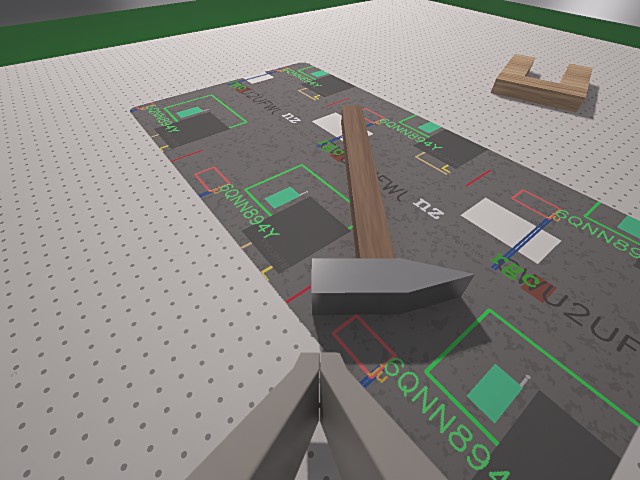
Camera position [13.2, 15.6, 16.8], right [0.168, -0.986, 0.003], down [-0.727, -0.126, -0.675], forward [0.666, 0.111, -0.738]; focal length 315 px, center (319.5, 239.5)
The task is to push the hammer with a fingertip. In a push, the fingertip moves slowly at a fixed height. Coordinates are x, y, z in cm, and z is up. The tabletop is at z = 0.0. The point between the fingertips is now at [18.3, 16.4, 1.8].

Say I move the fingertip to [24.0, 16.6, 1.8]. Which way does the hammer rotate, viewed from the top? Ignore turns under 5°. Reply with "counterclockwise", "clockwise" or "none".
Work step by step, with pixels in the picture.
The push goes from [319, 376] to [333, 277].
In the picture, it goes mostly up.
The center of mass is at [372, 265]. Projected to the push's height, it's at [373, 258].
The push's line passes left of the center of mass.
Pushing up, left of the center of mass, turns it clockwise.
Answer: clockwise

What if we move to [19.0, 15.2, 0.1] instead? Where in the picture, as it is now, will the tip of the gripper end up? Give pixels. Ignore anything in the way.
[345, 380]

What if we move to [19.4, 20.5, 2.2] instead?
[241, 336]

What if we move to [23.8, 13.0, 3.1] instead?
[399, 274]

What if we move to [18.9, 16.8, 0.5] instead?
[313, 372]

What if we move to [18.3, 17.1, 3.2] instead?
[303, 362]
